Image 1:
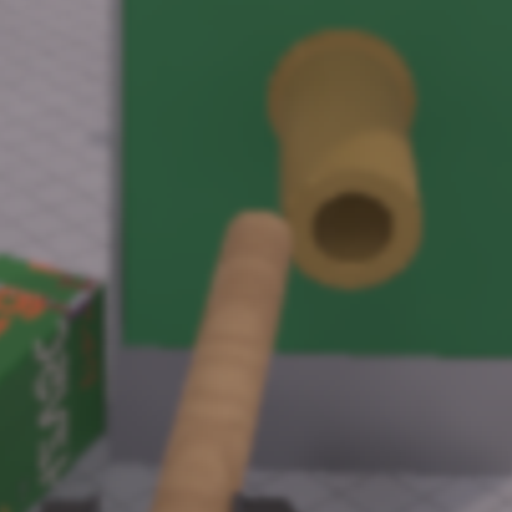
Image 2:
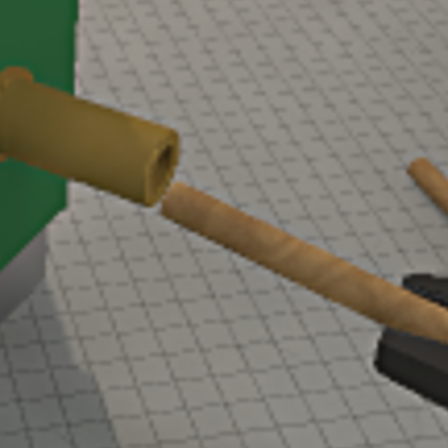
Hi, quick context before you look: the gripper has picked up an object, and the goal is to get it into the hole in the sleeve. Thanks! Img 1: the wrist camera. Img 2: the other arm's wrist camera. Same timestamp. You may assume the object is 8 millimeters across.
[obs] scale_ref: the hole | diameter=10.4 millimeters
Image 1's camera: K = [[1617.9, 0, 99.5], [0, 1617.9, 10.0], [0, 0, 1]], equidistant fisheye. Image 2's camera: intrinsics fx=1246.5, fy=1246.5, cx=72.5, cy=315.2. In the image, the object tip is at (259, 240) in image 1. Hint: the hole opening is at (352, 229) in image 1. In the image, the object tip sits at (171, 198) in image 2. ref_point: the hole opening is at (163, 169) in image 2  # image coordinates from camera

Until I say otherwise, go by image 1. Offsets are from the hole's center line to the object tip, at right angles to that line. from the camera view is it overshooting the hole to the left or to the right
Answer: to the left
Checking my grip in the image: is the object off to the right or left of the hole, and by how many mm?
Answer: Left, 11.4 mm
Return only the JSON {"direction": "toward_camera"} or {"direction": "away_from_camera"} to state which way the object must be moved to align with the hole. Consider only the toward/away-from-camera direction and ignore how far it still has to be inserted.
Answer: {"direction": "away_from_camera"}
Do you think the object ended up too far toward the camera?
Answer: Yes
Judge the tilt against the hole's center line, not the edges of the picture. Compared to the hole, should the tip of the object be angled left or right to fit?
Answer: Left.
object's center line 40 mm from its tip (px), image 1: (209, 447)
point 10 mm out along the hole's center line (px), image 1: (355, 270)
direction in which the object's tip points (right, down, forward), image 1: [0.21, -0.40, 0.89]
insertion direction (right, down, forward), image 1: [0.10, -0.37, 0.93]
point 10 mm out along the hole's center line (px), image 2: (205, 184)
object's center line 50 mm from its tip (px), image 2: (394, 308)
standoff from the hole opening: 7.5 mm
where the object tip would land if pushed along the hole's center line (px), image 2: (138, 187)
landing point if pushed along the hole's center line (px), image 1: (260, 210)
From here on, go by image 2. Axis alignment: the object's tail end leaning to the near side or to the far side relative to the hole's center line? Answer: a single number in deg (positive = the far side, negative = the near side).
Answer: -3.6
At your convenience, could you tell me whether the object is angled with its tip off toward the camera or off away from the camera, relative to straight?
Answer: Away
